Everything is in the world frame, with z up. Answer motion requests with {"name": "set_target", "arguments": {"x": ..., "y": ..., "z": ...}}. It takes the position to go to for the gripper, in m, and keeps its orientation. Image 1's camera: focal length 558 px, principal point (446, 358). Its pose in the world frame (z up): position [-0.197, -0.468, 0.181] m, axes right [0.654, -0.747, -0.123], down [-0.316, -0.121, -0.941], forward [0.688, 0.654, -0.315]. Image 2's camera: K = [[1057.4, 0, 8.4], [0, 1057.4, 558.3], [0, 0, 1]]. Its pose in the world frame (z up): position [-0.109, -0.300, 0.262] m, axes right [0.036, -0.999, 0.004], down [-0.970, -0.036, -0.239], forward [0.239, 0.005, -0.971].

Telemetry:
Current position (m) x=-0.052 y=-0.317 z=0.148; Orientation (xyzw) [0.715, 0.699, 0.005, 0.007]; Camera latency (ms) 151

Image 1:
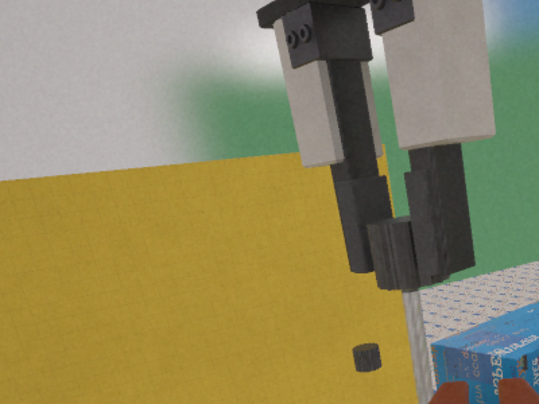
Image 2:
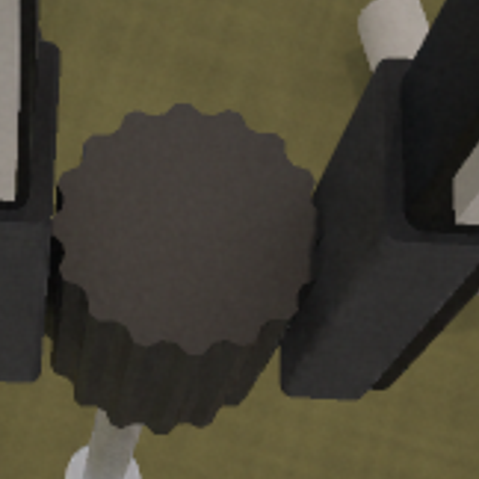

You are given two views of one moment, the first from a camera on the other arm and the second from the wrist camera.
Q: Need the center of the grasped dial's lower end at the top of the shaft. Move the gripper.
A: {"name": "set_target", "arguments": {"x": -0.053, "y": -0.315, "z": 0.145}}
